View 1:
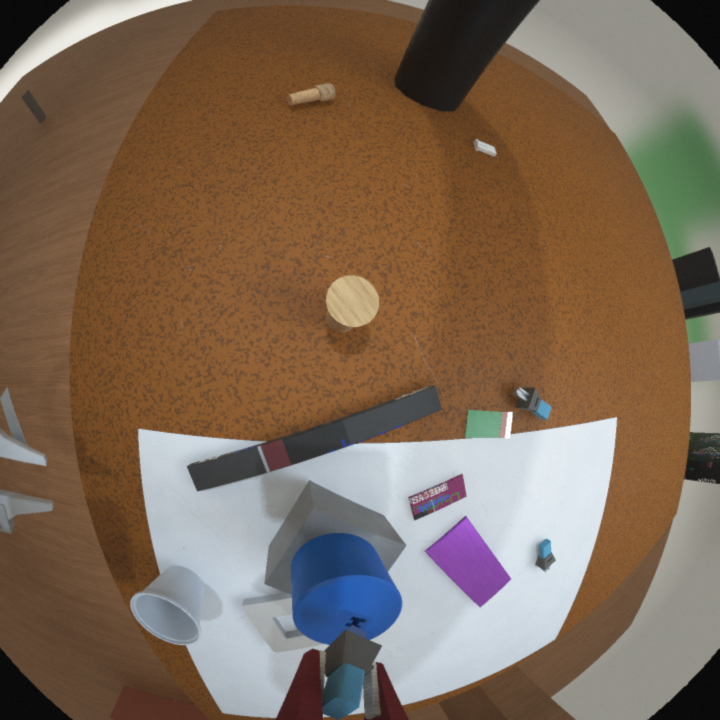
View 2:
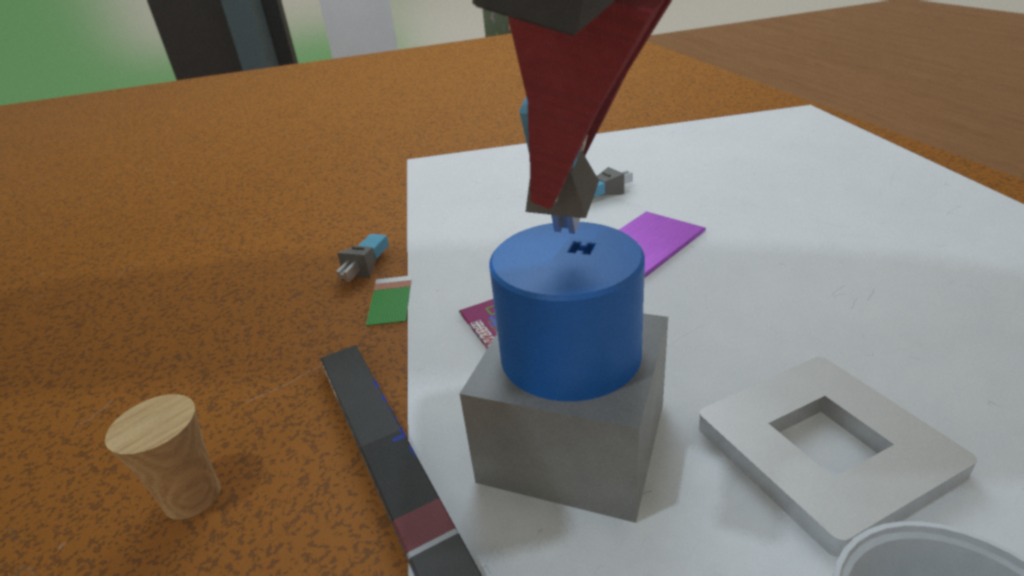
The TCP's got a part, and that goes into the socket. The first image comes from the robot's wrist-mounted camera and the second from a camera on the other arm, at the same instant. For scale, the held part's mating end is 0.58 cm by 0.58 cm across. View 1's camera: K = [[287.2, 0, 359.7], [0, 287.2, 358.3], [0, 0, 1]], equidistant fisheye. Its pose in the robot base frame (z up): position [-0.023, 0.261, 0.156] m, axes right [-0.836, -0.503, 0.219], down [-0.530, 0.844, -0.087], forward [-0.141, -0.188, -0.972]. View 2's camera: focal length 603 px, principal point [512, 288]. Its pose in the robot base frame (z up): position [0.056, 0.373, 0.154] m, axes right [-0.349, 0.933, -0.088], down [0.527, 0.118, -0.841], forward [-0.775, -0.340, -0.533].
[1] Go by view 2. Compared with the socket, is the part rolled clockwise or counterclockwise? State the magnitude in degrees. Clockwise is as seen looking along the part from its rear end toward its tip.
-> clockwise, 1°
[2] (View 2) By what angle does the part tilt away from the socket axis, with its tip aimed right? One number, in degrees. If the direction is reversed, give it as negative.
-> 5
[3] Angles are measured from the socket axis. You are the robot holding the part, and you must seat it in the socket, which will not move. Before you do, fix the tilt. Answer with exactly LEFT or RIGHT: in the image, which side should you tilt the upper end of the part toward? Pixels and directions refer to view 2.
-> RIGHT
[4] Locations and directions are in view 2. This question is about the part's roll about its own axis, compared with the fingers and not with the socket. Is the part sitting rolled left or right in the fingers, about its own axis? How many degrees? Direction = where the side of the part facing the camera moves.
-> 0°
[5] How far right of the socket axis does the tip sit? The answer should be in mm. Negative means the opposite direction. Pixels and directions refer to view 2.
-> -3.5
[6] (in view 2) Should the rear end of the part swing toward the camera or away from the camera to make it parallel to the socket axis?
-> away
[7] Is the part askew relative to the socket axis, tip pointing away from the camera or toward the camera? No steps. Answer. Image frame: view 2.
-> away
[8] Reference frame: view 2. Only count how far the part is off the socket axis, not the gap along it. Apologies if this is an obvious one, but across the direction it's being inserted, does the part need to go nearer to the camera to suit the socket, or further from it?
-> further
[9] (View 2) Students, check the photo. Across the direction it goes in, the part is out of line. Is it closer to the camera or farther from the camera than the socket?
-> Closer
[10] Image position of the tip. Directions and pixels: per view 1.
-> [355, 632]
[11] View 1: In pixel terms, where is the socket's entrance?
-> [355, 623]
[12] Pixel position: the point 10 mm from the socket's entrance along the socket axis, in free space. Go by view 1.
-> [361, 640]
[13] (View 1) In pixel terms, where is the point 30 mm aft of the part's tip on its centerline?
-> [342, 688]
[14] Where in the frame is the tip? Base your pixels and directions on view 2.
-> [567, 225]
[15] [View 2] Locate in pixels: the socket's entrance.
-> [581, 247]
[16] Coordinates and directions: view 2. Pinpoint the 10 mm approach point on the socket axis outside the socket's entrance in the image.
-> [580, 215]
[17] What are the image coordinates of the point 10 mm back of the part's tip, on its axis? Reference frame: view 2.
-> [562, 198]
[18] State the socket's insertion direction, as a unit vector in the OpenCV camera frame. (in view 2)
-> [0.09, 0.84, 0.53]
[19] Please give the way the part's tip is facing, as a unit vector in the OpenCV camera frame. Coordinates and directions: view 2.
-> [0.19, 0.60, 0.78]
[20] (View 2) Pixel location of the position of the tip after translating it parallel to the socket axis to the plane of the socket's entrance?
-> [568, 253]
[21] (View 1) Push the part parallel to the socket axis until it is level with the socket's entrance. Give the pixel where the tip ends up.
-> [350, 617]
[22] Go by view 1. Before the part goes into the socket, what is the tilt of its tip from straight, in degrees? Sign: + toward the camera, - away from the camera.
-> -13°
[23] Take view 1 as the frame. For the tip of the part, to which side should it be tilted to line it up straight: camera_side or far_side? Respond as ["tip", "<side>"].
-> ["tip", "camera_side"]
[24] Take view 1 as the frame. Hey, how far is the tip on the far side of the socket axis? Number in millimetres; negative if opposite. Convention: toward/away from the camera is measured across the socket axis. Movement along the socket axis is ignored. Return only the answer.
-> -4.4
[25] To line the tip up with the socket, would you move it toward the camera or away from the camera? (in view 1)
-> away
